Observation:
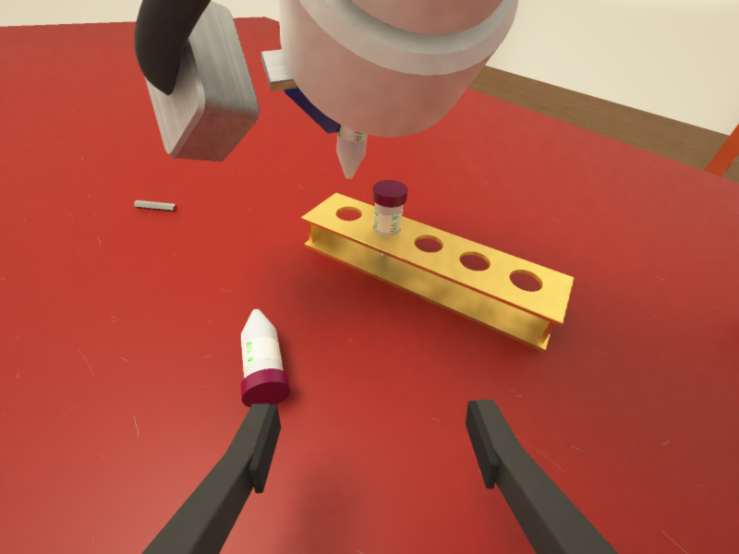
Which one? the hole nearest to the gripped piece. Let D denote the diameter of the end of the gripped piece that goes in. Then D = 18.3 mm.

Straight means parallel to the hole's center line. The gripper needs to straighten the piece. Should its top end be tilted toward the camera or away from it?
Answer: toward
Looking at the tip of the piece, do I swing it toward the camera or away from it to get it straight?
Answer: Away
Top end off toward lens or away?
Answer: away
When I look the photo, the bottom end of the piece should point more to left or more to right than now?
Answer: right
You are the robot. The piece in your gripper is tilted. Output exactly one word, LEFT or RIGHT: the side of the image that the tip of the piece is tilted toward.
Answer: LEFT
